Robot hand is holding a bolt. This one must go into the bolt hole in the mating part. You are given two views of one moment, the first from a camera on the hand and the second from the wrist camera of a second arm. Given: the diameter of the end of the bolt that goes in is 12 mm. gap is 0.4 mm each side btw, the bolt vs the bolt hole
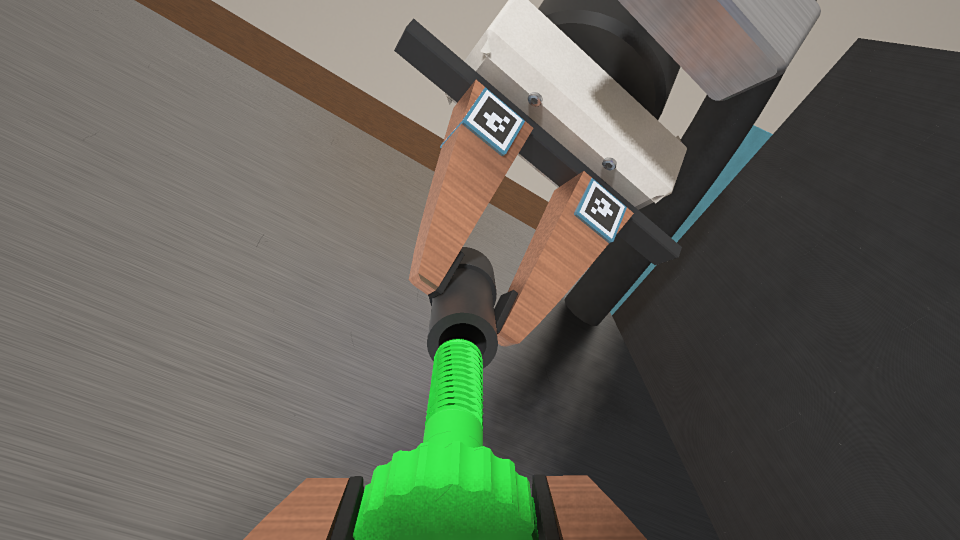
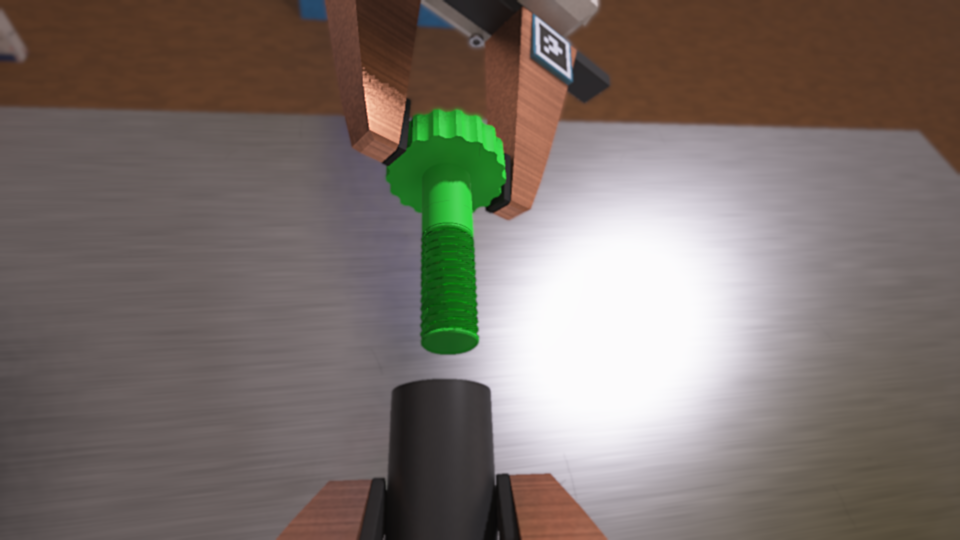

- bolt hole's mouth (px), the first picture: (462, 344)
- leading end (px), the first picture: (458, 358)
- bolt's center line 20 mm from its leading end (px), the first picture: (455, 413)
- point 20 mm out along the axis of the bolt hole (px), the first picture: (462, 389)
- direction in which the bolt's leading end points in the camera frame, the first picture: [0.00, -0.42, 0.91]
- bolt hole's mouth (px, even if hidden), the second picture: (441, 392)
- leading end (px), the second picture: (450, 344)
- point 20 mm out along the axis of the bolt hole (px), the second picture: (441, 296)
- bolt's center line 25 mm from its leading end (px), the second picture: (447, 240)
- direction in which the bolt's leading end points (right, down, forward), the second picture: [0.05, 0.85, -0.53]
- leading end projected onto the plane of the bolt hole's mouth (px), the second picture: (450, 391)
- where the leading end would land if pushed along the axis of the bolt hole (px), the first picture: (459, 339)

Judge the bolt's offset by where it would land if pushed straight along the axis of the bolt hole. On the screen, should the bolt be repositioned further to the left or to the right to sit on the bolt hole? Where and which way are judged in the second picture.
It should be repositioned further to the left.

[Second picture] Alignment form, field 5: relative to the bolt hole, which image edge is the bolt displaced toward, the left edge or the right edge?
Right edge

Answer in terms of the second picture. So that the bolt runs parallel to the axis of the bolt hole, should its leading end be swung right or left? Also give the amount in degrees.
left, 1°

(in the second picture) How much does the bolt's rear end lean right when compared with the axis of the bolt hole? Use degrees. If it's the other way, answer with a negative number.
-1

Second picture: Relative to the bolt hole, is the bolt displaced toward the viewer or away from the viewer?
Toward the viewer

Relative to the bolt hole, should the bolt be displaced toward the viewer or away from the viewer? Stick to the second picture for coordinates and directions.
Away from the viewer

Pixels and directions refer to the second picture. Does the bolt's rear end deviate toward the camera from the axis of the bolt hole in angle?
no

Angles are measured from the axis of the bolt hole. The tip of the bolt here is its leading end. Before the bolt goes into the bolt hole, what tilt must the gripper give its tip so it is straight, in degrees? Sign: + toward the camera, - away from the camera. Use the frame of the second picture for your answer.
-4°
